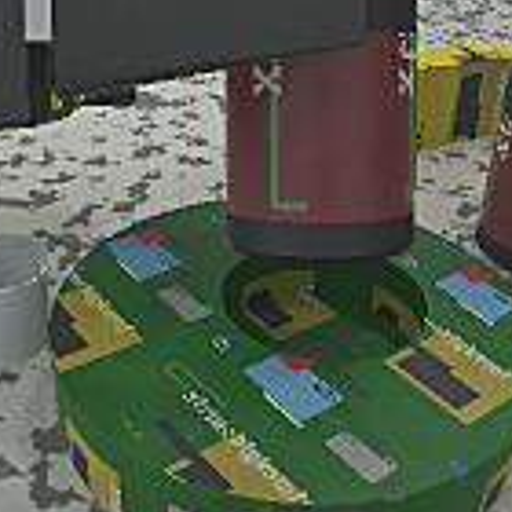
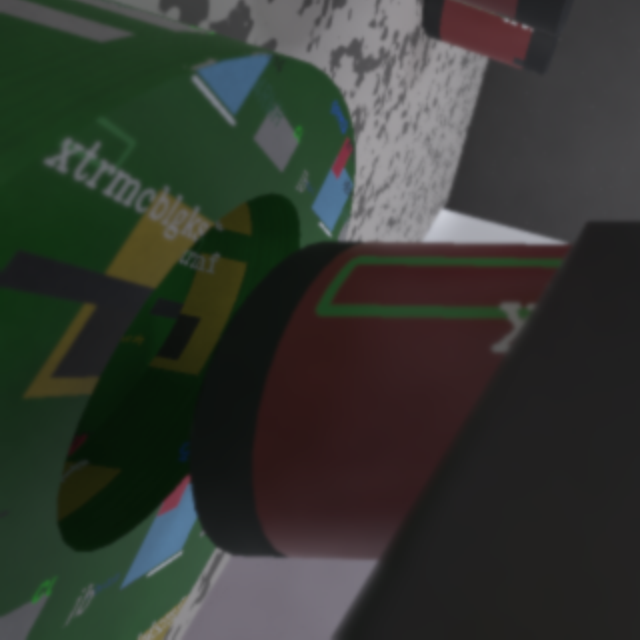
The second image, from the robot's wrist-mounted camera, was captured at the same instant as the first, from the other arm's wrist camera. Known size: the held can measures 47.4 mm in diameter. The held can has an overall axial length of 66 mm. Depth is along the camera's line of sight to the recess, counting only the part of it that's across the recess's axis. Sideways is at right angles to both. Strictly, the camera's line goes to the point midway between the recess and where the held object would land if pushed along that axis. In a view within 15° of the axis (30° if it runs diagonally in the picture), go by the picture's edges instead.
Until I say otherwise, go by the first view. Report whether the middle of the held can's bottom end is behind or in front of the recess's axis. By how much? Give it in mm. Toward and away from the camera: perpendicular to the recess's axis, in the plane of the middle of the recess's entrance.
0 mm
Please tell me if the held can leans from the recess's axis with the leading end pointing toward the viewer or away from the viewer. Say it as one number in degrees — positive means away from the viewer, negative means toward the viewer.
-20.2
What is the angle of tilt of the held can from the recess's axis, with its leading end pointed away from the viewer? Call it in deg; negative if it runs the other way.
-20.2
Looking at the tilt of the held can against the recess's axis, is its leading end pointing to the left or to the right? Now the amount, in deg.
6.4° right
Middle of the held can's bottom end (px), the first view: (320, 246)
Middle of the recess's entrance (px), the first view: (325, 296)
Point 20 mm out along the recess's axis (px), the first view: (333, 231)
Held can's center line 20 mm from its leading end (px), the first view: (321, 167)
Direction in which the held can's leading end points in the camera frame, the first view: [0.00, 0.98, 0.20]
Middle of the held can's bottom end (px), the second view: (301, 380)
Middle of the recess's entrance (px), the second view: (213, 347)
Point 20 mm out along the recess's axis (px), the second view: (337, 372)
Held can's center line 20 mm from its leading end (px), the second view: (416, 382)
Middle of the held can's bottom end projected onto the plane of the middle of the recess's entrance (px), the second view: (202, 361)
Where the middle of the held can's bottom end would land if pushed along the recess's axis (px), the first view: (314, 295)
